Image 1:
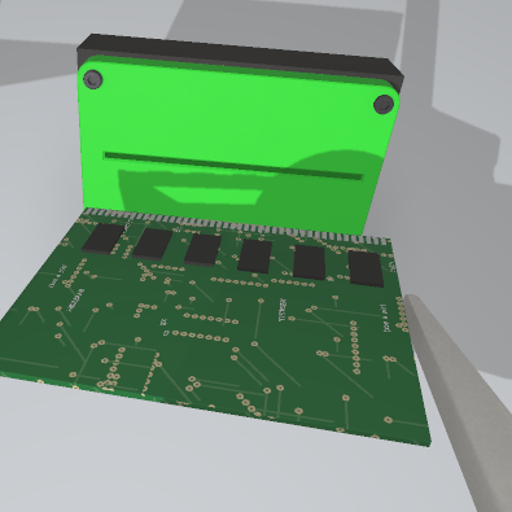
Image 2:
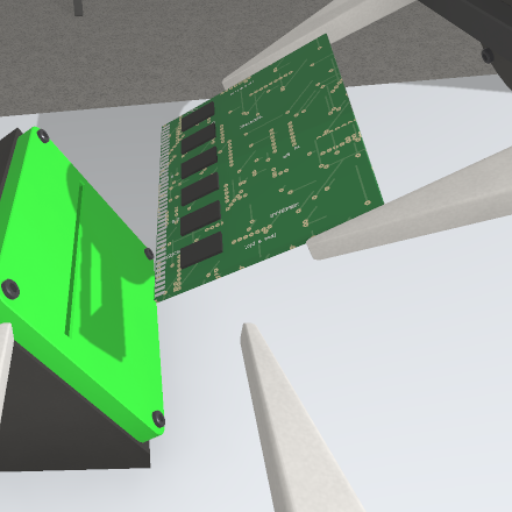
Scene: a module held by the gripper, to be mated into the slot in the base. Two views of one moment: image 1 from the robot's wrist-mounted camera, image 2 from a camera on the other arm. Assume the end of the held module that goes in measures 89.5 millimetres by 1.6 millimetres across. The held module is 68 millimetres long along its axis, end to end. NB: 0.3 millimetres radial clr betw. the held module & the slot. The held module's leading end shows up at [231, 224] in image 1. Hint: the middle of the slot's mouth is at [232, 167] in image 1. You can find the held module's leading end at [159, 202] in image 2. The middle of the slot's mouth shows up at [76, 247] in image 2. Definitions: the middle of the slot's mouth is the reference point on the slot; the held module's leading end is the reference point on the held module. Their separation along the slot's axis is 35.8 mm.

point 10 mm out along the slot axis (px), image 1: [232, 179]
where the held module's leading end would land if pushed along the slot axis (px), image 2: [79, 250]
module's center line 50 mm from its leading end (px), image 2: [294, 135]
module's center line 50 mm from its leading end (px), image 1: [199, 339]
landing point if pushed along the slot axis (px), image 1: [231, 171]
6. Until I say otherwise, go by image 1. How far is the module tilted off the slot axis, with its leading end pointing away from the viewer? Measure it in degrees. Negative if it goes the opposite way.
0.7
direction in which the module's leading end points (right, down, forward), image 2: [-0.80, 0.36, 0.49]
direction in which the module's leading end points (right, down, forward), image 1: [0.20, -0.54, 0.82]
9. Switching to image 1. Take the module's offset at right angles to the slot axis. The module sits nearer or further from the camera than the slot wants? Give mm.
Further, 1.6 mm.
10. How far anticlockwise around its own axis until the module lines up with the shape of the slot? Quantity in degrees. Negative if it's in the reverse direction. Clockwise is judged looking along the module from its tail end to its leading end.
-3.8
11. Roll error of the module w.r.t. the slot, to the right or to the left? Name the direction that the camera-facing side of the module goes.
left
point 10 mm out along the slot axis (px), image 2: [97, 234]
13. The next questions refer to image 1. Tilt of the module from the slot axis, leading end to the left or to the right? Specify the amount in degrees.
right, 7.9°
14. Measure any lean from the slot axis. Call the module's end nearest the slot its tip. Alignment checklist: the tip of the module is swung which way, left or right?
right
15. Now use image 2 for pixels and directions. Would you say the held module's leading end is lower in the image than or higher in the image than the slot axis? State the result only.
lower
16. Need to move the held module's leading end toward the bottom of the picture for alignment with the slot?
no
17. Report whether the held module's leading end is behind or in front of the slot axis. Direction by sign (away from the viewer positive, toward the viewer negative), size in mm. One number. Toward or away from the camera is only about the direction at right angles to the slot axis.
0.5
